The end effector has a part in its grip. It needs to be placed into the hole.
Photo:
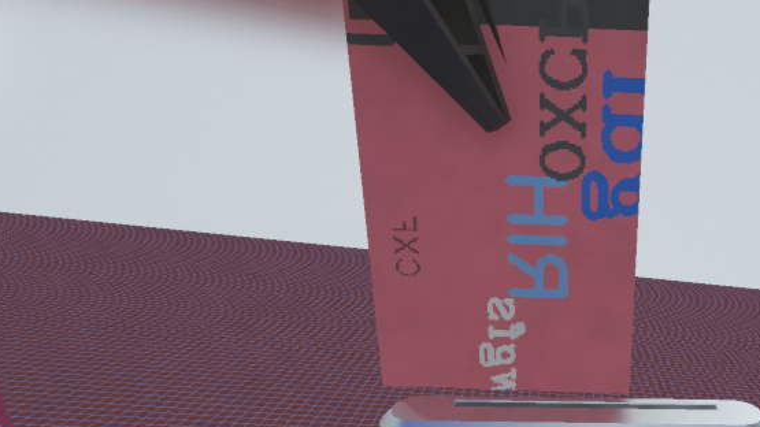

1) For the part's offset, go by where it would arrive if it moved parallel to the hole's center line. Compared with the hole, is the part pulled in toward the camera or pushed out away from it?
Pushed out

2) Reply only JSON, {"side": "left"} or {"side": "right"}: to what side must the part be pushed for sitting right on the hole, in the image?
{"side": "right"}

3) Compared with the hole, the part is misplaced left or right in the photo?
Left

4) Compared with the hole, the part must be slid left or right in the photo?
Right

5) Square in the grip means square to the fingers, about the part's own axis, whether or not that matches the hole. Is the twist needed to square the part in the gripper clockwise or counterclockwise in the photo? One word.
clockwise

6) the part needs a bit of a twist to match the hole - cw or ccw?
ccw

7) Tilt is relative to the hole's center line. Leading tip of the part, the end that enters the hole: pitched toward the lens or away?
Toward the lens

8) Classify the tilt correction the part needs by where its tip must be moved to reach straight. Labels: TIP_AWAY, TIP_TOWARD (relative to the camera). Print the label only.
TIP_AWAY

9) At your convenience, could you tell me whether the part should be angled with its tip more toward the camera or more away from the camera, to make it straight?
Away
